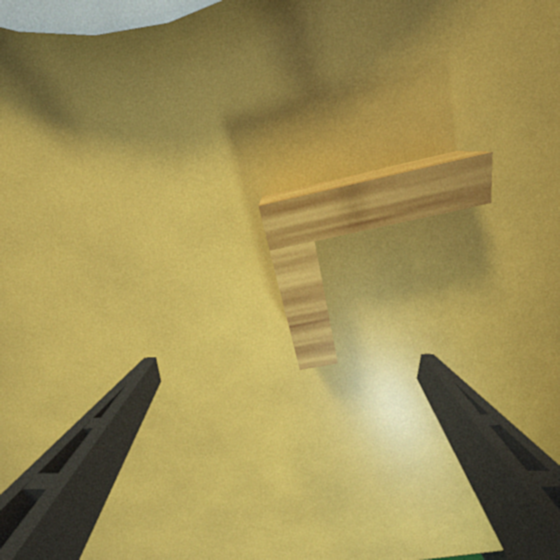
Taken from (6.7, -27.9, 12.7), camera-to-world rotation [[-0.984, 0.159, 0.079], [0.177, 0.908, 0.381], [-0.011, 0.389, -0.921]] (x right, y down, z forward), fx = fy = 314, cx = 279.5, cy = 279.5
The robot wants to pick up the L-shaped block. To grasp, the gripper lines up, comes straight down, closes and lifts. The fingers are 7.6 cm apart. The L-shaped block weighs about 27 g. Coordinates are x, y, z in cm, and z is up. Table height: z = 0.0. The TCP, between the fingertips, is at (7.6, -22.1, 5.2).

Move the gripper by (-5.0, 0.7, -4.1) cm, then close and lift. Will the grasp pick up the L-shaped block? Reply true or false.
false

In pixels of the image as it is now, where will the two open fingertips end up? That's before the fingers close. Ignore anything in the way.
(317, 302) and (504, 299)
